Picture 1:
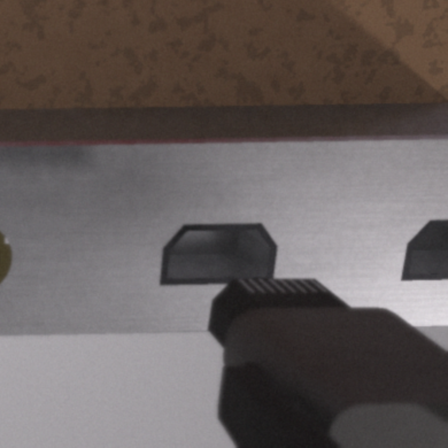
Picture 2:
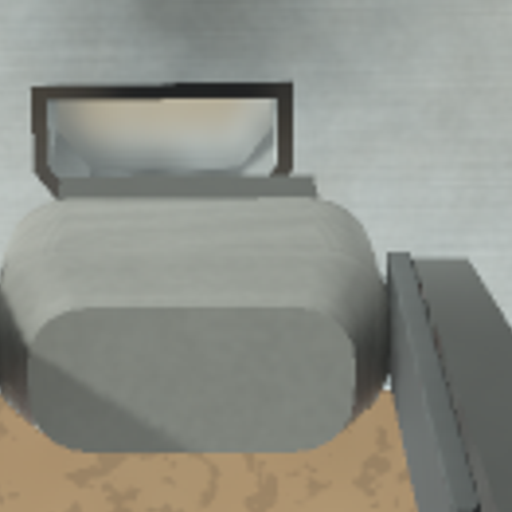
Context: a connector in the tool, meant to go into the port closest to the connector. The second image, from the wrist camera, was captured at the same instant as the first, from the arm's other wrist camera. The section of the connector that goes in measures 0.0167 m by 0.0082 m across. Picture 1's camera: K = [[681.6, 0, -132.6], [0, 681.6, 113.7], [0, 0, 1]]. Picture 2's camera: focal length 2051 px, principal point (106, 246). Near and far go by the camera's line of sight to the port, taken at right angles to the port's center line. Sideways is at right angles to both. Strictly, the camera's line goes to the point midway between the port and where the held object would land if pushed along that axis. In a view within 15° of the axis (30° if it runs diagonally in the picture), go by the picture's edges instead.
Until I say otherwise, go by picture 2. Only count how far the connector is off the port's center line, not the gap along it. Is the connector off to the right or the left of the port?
It's off to the right.
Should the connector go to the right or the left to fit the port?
It should go to the left.
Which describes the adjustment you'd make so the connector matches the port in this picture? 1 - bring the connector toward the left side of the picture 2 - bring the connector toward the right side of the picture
1
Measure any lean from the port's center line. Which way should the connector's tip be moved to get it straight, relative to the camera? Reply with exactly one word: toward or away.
toward
